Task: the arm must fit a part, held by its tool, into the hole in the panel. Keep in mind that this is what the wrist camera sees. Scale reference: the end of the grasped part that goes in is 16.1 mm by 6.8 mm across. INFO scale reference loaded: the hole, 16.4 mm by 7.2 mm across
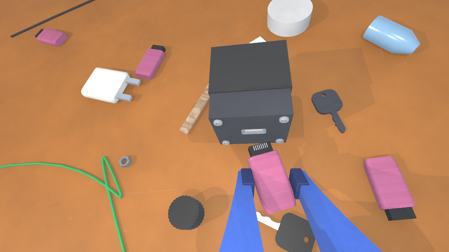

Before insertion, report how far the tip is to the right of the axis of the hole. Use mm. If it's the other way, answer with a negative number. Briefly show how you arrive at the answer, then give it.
Tip at [258, 145], hole at [253, 131]
Gap along the axis ≈ 10.6 mm
Pushed straight in, it lands at [258, 131]
Its miss has a component of 4.3 px to the right
Scale that way ≈ 1.35 px/mm
Offset = 4.3 / 1.35 = 3.2 mm
So: 3.2
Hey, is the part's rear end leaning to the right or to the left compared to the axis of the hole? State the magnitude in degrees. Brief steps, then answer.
Tip at [258, 145]
30 mm back along its center line: [272, 185]
If it were straight, that would be at [260, 186]
The difference has a component of 12.7 px to the right
At about 1.5 px/mm, that's 12.7 / 1.5 = 8.5 mm
Its rear end leans asin(8.5 / 30) = 16° that way, so its tip points to the left
So: right, 16°
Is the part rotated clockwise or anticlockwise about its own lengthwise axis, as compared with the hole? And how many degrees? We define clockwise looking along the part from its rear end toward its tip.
clockwise, 9°
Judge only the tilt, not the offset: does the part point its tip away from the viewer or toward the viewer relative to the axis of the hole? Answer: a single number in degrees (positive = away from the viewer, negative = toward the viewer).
-7
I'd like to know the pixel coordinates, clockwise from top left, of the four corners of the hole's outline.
[242, 130], [264, 129], [264, 133], [243, 133]
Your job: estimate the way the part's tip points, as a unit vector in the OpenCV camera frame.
[-0.27, -0.90, 0.33]
